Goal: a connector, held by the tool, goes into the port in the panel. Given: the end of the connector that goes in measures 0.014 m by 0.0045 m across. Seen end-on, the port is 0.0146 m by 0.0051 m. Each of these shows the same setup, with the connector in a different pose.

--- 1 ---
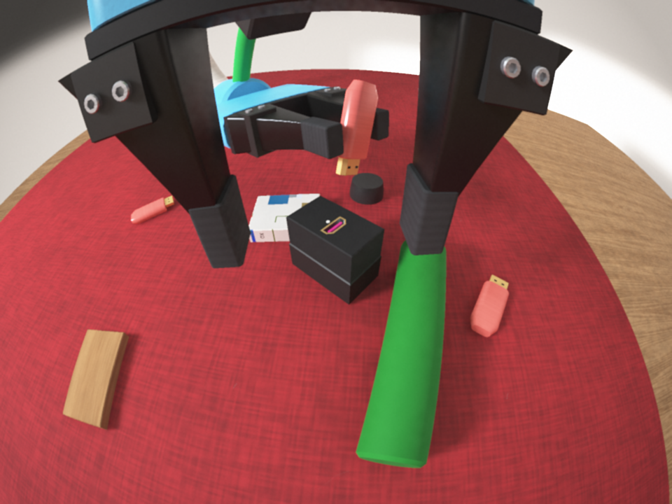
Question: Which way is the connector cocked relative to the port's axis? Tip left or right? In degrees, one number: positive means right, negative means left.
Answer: -9

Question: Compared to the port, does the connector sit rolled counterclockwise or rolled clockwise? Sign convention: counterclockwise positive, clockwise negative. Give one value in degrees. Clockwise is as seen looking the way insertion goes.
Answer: -2

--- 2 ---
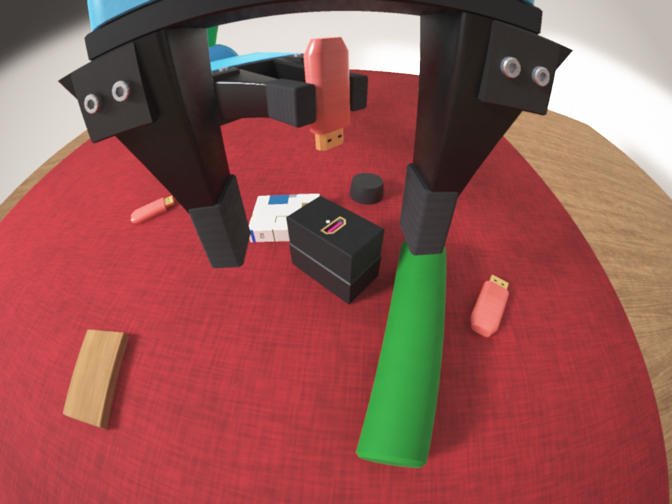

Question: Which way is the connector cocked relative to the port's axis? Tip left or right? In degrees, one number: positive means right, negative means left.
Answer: +2

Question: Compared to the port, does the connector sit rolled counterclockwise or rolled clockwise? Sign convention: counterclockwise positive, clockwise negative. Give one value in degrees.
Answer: -4

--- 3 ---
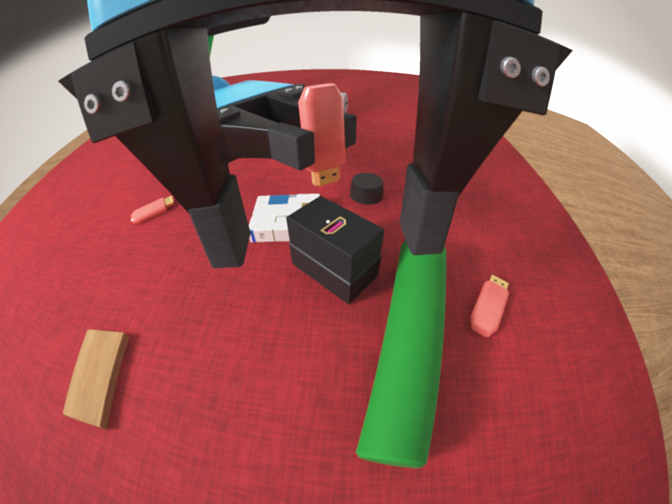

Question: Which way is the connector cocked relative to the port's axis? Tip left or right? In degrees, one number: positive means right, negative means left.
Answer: +3

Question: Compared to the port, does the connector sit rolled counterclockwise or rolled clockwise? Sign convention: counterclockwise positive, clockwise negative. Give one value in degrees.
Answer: -22

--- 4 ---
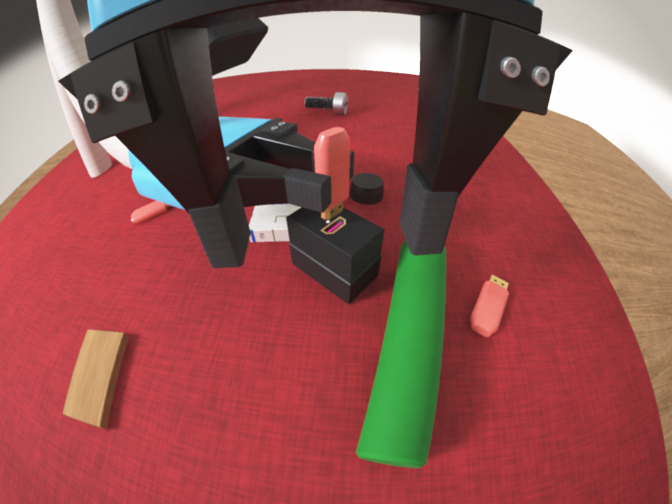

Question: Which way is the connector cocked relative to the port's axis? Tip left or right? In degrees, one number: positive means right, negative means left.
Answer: 0

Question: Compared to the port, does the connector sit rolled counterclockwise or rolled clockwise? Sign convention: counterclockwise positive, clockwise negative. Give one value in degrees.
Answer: -2

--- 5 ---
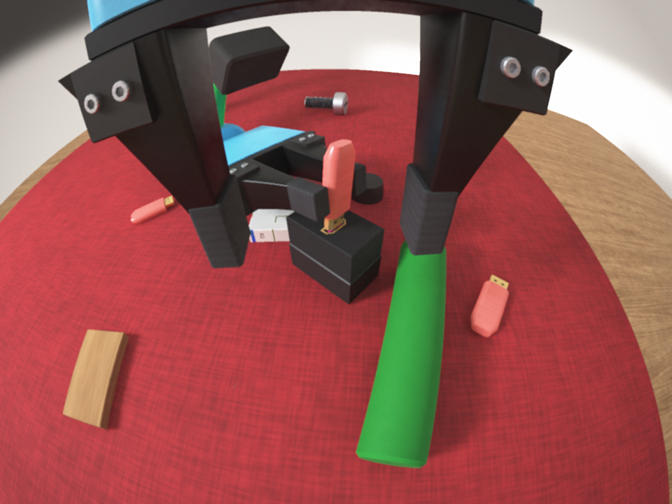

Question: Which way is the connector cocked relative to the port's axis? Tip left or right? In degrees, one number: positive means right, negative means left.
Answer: -4

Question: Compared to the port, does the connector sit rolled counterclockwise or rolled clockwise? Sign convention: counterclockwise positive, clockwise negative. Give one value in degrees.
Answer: +6
